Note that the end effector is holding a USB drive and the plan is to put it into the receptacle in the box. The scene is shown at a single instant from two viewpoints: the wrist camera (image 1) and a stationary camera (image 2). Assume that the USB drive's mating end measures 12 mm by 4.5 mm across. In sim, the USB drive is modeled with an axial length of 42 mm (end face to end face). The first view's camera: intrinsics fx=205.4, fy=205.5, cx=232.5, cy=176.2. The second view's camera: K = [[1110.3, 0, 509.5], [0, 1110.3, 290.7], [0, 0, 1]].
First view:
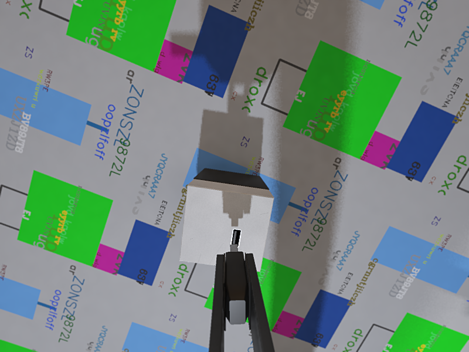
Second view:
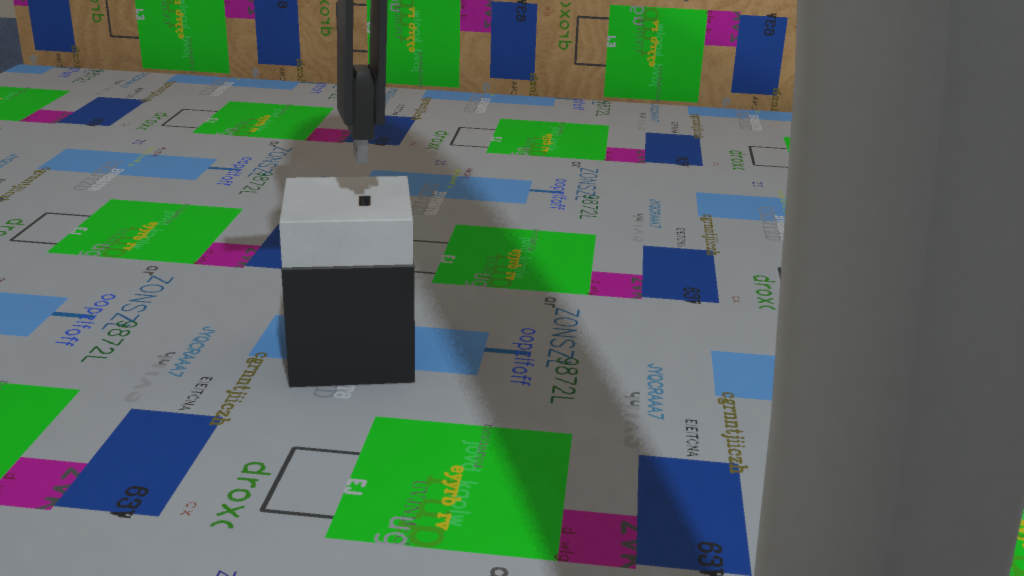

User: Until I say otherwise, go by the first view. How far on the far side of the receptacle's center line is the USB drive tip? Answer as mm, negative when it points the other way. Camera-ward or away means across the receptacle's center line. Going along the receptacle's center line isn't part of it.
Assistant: -0.5
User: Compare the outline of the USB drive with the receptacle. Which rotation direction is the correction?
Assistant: Clockwise
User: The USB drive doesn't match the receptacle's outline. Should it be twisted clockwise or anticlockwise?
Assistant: clockwise
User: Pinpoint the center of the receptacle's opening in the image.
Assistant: (235, 238)
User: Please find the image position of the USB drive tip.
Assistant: (233, 253)
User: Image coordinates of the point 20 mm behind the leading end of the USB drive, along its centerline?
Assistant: (235, 275)
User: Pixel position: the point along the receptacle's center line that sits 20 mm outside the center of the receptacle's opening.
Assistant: (236, 253)
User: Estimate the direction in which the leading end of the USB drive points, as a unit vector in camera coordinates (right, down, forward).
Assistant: [-0.03, -0.19, 0.98]
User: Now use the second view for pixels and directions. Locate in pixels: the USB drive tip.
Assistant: (360, 159)
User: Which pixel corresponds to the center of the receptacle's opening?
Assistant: (364, 200)
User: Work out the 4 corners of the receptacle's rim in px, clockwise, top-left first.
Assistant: (358, 195), (370, 195), (370, 205), (359, 206)
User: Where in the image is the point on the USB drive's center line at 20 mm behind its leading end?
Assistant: (360, 116)
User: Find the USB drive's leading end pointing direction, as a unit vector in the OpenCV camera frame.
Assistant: [-0.07, 0.89, 0.45]
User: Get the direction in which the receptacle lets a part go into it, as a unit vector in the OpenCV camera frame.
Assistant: [-0.03, 0.90, 0.44]
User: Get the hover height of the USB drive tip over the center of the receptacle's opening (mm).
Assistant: 20.2
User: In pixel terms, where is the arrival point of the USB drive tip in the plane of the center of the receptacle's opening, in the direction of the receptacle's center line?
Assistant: (361, 200)
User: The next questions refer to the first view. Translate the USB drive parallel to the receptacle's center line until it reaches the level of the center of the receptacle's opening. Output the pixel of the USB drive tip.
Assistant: (233, 237)
